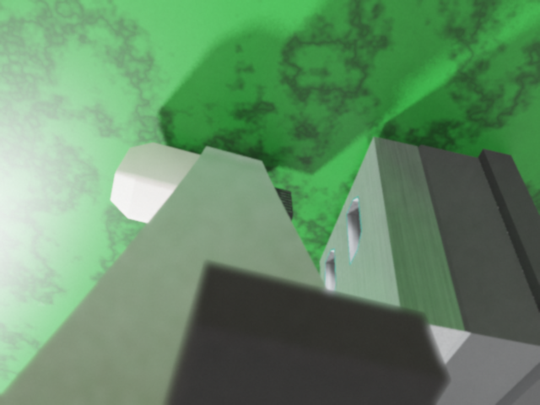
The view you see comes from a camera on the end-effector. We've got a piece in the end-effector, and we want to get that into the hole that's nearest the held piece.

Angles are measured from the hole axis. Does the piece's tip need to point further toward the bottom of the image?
No
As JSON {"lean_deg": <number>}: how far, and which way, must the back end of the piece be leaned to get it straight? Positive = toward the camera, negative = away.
{"lean_deg": -2}
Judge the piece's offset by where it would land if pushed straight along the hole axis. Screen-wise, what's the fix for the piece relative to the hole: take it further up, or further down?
Take it further up on the screen.
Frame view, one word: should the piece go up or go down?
up
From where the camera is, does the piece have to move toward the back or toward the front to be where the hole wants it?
front
